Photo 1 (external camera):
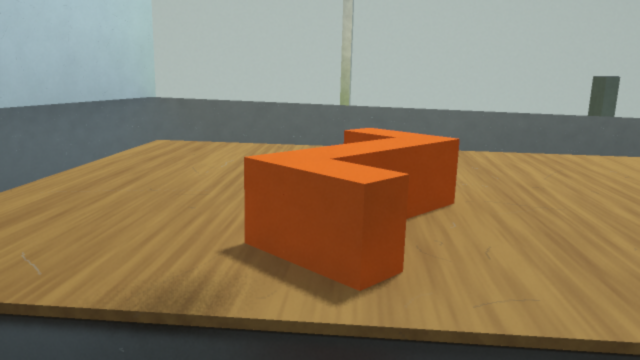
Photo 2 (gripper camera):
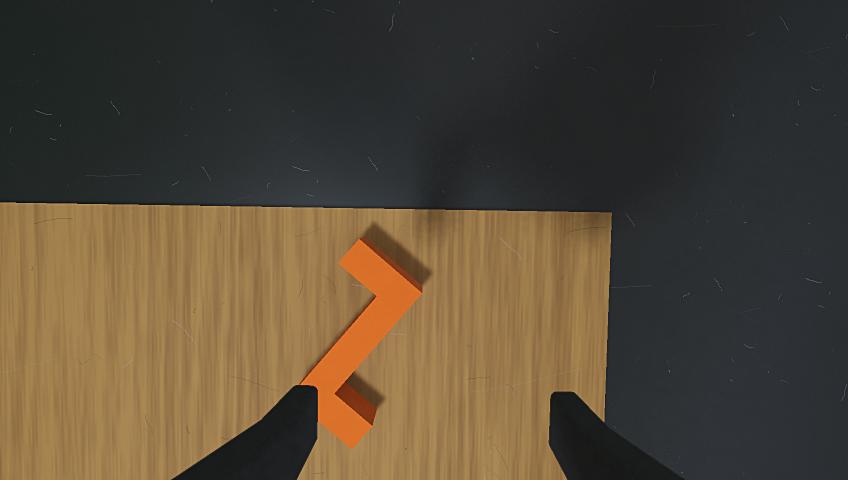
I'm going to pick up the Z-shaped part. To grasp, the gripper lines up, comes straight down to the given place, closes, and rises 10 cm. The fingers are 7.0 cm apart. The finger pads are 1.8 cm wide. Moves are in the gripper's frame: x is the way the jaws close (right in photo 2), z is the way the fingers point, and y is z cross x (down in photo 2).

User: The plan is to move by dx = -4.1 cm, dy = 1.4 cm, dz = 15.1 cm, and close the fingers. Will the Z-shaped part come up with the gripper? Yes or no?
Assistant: Yes
